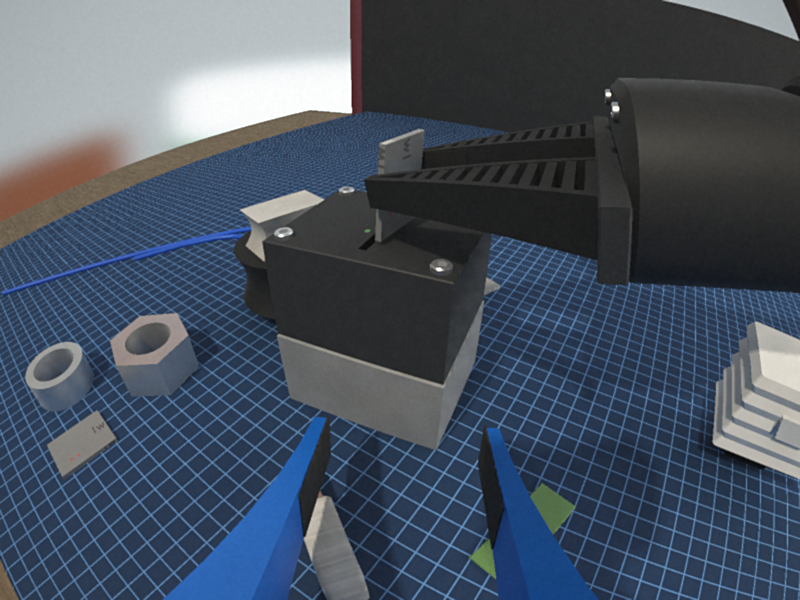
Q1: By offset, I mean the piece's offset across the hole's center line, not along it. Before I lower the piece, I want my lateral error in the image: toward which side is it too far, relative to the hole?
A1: The right.

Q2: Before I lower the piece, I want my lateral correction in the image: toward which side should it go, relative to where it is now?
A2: The left.

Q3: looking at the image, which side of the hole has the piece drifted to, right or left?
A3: right

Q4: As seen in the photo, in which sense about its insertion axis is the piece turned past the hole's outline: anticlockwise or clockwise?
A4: clockwise

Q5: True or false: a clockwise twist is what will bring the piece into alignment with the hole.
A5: False

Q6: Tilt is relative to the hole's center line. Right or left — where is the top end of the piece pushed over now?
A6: It is pushed over to the right.

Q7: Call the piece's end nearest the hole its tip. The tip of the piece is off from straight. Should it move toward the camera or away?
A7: toward

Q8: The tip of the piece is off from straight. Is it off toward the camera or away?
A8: away

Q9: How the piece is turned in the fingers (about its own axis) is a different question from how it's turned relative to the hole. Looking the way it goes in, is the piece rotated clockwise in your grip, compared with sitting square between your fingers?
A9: Yes

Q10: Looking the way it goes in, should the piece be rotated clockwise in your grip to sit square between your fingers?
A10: No
